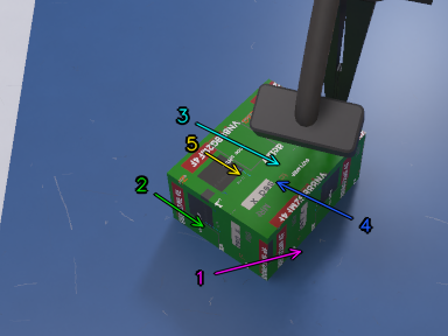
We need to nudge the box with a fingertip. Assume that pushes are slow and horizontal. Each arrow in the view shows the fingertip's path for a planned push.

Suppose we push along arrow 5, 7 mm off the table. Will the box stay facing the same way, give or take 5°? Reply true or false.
true

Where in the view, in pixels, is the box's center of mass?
(267, 175)

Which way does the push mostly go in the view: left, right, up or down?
right

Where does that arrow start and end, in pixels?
From (205, 152) to (239, 173)
